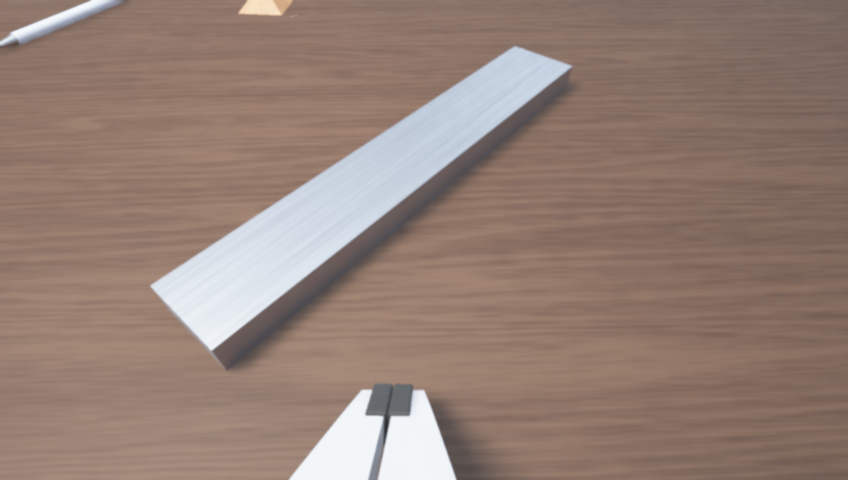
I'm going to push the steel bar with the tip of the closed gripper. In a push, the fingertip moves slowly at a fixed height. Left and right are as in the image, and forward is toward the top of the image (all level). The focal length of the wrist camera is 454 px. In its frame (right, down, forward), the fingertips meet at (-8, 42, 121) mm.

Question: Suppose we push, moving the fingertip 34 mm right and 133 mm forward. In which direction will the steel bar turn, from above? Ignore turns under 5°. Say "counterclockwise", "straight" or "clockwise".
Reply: counterclockwise

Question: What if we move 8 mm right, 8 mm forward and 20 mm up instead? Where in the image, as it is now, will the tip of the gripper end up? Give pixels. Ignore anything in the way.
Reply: (422, 334)
